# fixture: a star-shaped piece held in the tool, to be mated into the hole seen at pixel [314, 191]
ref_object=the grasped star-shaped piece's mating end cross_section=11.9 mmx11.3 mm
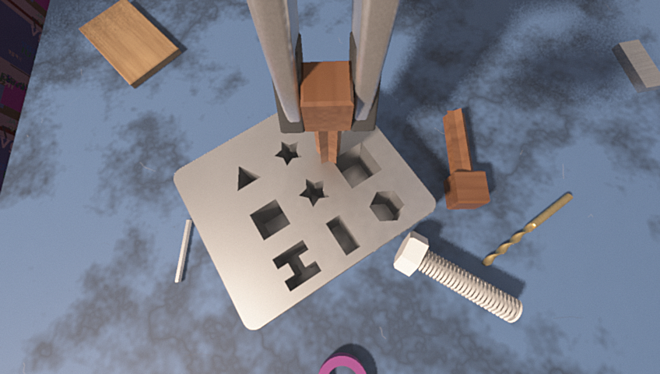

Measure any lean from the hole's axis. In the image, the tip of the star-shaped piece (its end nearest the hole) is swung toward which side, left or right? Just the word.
left
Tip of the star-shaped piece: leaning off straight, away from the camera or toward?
Away
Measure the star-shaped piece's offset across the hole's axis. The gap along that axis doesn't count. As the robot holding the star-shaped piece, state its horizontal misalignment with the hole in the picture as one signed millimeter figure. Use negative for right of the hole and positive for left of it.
-10 mm
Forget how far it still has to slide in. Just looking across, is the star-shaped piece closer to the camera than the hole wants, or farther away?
farther away
